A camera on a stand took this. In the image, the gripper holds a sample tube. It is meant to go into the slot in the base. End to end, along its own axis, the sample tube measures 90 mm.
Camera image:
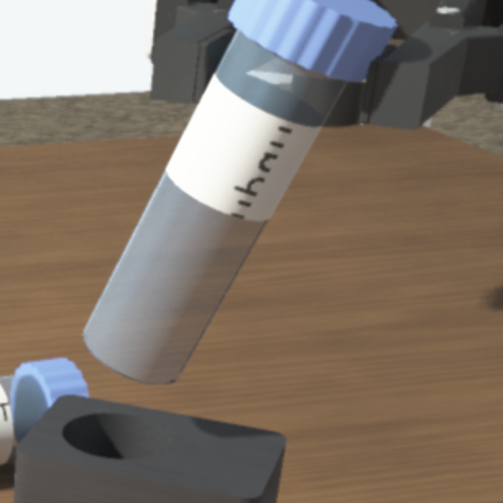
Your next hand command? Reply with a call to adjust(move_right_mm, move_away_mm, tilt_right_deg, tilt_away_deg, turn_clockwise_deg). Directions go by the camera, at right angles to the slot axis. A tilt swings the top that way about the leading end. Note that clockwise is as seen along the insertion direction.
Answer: adjust(-1.4, -6.2, -20, 4, 0)
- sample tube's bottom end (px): x=129, y=356
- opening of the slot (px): x=116, y=435
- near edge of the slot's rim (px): x=113, y=458
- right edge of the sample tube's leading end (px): x=173, y=375
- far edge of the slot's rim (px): x=118, y=413
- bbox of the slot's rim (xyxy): [62, 413, 170, 459]
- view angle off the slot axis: 65 degrees
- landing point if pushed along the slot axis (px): x=123, y=425
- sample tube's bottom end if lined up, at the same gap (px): x=122, y=366
